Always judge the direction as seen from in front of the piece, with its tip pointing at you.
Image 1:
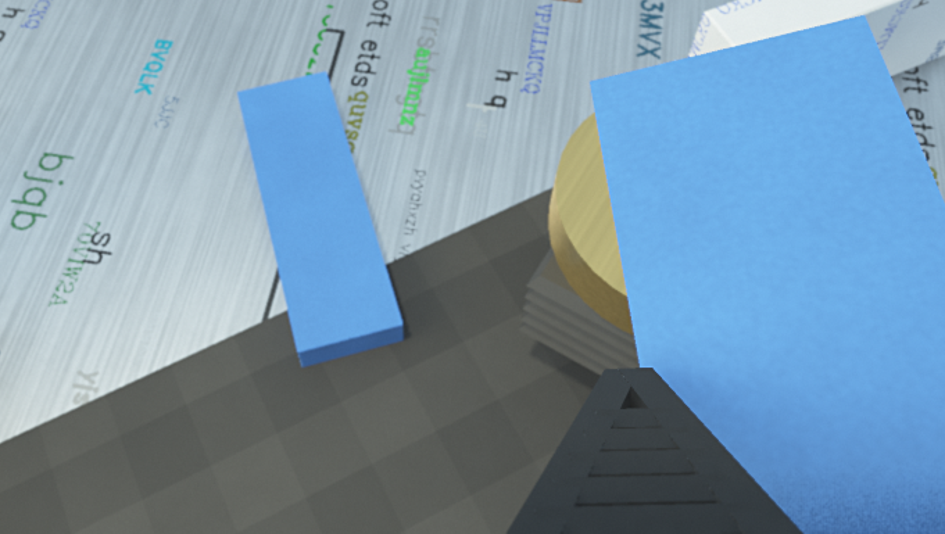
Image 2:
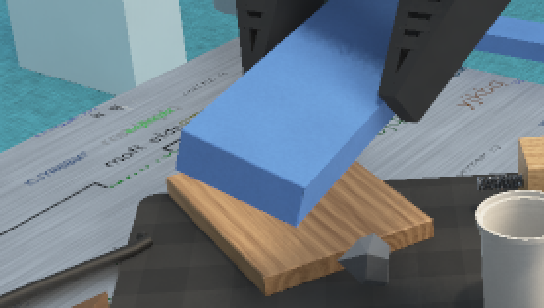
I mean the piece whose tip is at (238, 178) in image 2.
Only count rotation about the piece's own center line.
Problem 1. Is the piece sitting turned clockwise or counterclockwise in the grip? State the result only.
Clockwise

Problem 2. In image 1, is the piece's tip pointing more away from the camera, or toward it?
Away

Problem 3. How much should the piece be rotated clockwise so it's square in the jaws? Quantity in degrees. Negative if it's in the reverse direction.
-18
